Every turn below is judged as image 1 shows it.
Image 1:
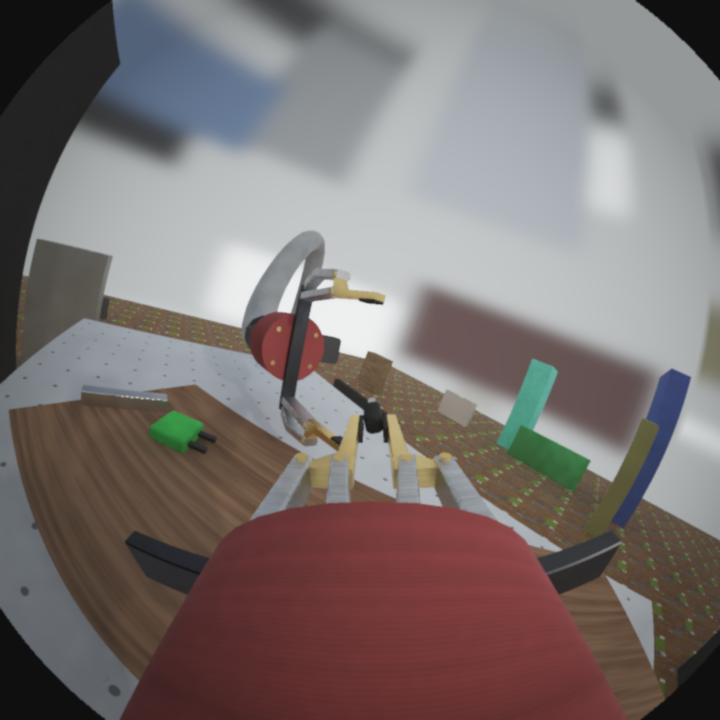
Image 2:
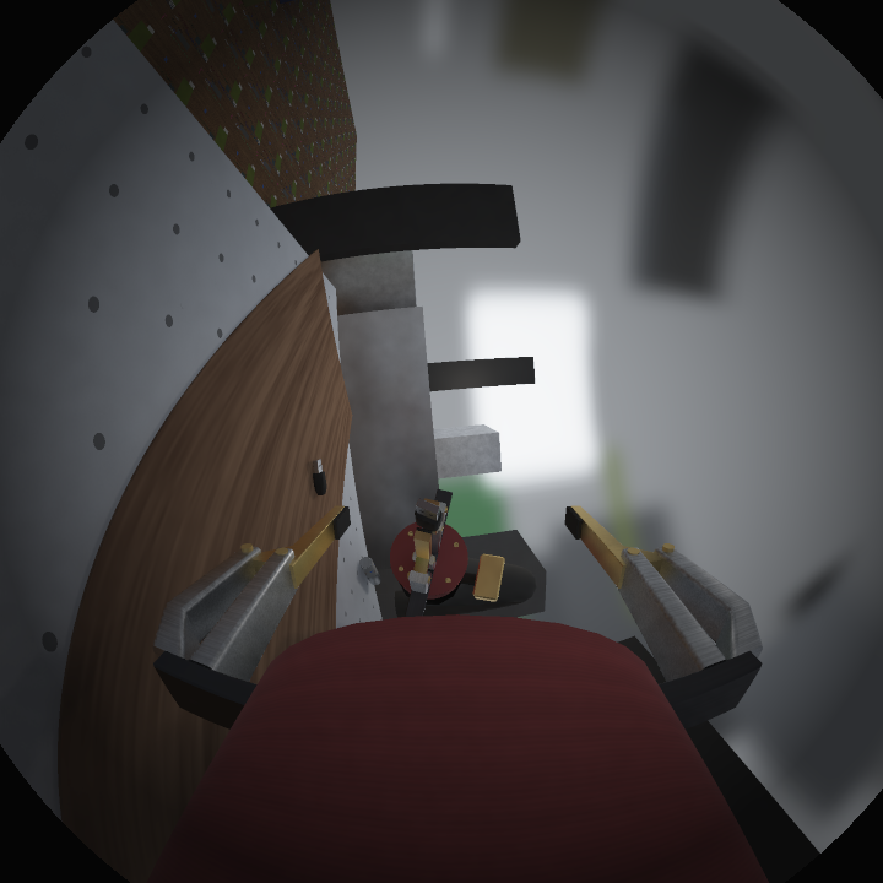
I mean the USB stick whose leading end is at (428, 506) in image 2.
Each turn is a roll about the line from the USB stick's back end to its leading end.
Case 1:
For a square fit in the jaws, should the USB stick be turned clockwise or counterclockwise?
Clockwise
